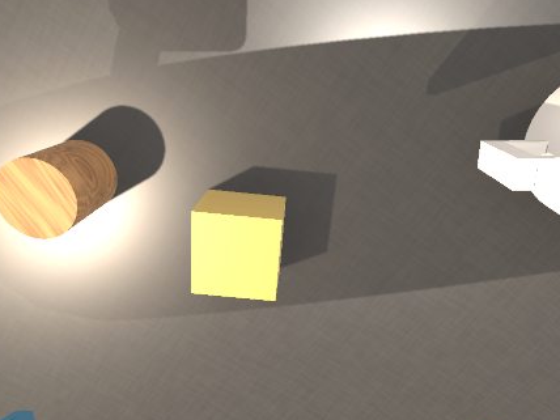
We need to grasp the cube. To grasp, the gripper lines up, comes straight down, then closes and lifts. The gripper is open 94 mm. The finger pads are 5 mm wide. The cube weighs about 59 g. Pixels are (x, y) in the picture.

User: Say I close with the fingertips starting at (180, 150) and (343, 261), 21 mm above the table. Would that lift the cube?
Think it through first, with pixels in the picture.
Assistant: Way in: clear.
The fingers overlap it by 20 mm from their tips.
They meet a corner or a slope.
That's too steep for friction to hold.
Answer: No.
